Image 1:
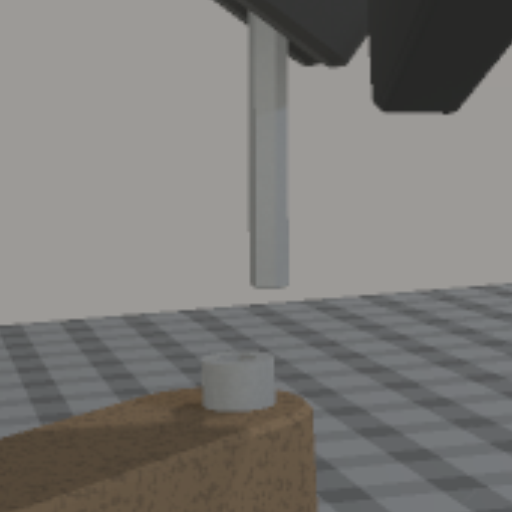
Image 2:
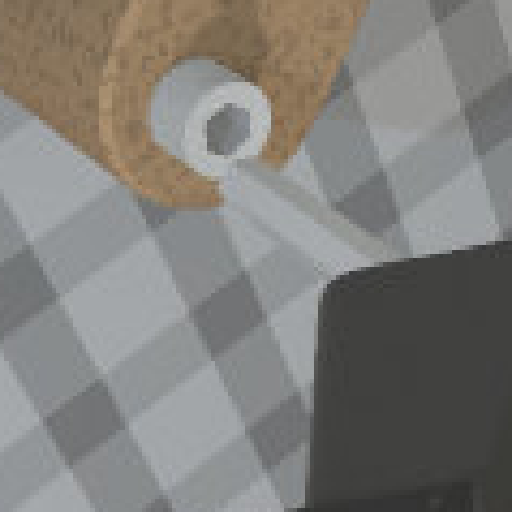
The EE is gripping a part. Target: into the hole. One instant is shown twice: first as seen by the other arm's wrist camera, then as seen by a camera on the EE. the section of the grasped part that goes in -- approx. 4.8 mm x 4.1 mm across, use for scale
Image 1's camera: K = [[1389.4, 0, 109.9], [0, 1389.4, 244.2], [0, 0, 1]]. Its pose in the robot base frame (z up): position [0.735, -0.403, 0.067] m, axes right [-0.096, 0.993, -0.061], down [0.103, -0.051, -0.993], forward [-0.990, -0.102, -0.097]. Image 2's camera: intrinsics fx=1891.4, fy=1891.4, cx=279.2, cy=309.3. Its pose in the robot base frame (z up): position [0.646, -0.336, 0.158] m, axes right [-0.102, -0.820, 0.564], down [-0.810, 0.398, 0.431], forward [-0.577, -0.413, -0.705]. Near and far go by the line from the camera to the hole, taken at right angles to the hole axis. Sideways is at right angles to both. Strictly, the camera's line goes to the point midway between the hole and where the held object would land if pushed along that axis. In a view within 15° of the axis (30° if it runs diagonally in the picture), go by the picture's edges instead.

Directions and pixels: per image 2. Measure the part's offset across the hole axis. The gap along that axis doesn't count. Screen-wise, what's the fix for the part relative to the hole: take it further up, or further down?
Take it further up on the screen.

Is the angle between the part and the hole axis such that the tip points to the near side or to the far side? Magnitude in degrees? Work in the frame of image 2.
3° to the far side

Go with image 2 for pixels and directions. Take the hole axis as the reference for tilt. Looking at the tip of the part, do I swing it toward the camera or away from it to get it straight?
Toward

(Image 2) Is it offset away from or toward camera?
Toward
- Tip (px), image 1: [268, 287]
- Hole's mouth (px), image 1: [237, 357]
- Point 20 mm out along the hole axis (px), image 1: [228, 195]
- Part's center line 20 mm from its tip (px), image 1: [268, 121]
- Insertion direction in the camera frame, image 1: [0.06, 0.99, 0.10]
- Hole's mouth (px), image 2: [227, 130]
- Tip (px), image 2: [240, 180]
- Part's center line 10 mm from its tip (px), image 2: [306, 228]
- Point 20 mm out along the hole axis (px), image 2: [367, 223]
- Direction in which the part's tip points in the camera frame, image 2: [-0.52, -0.41, 0.75]
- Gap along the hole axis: 8.6 mm
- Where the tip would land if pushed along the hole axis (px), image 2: [184, 141]
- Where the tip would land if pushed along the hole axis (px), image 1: [272, 357]

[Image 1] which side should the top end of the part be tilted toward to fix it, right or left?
left

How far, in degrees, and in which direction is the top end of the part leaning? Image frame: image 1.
3° to the right

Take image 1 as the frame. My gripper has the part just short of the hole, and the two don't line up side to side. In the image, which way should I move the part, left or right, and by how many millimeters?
Left, 4.3 mm
